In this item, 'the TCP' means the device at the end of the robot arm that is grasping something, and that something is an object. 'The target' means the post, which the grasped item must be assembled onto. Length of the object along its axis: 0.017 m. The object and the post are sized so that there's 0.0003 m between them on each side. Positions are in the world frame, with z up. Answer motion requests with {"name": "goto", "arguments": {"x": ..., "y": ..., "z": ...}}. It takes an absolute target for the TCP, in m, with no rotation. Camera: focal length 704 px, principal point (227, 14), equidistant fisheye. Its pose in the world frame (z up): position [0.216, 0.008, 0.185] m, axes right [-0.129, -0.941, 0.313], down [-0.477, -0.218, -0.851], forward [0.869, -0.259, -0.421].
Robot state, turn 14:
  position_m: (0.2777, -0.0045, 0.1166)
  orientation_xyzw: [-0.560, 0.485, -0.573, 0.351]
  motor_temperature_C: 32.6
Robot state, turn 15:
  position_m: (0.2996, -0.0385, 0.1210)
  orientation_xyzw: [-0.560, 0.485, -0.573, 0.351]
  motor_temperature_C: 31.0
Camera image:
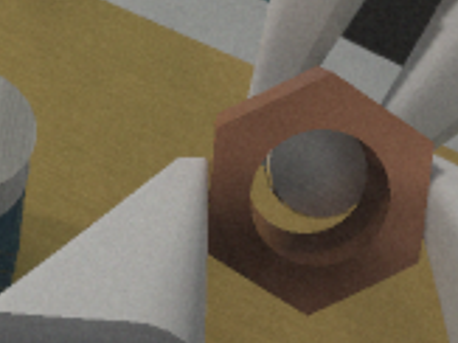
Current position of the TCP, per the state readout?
(0.2996, -0.0385, 0.1210)
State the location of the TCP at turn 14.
(0.2777, -0.0045, 0.1166)
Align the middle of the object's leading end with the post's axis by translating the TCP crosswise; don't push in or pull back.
{"name": "goto", "arguments": {"x": 0.3000, "y": -0.0409, "z": 0.1231}}
